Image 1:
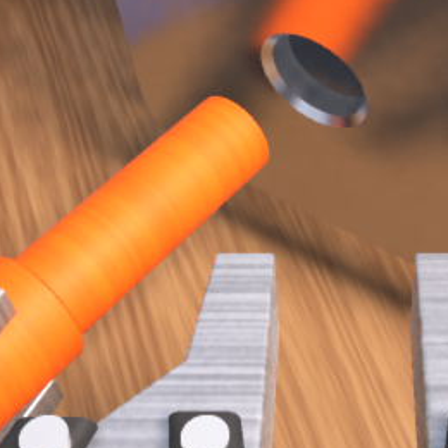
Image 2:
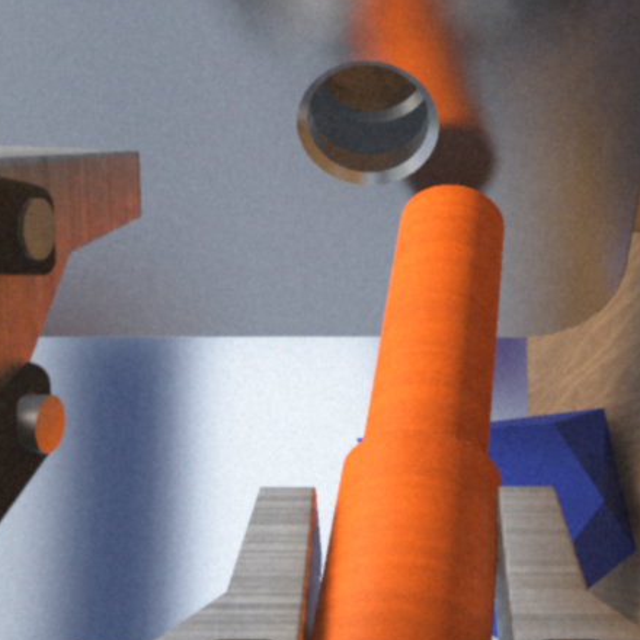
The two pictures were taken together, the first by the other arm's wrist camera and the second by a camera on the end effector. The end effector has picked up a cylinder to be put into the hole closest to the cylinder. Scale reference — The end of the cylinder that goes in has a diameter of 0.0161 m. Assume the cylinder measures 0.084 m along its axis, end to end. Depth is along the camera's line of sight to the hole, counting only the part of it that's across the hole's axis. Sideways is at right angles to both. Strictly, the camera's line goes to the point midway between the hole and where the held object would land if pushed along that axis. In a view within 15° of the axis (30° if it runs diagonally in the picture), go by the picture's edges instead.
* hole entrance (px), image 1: (313, 82)
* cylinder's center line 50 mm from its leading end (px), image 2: (419, 497)
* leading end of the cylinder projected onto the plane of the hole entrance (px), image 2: (450, 194)
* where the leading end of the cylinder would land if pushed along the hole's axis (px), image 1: (259, 102)

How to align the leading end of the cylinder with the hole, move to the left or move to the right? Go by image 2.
left

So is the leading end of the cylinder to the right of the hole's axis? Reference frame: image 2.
yes
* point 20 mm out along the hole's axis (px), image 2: (363, 202)

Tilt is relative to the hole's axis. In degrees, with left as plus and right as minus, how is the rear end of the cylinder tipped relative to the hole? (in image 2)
+6.4°
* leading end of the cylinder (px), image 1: (234, 133)

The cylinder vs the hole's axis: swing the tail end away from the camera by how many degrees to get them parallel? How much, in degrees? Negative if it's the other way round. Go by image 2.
-5.2

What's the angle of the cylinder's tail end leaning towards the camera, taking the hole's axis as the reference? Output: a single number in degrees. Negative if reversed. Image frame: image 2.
-5.2
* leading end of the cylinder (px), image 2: (452, 225)

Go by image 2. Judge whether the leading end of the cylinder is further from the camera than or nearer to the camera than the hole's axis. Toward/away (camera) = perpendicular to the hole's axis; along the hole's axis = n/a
further

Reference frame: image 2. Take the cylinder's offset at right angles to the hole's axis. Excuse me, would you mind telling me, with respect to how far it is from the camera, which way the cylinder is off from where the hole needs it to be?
Too far from the camera
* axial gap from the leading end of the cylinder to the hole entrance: 8 mm
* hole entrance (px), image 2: (367, 126)
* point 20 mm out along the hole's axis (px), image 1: (248, 163)
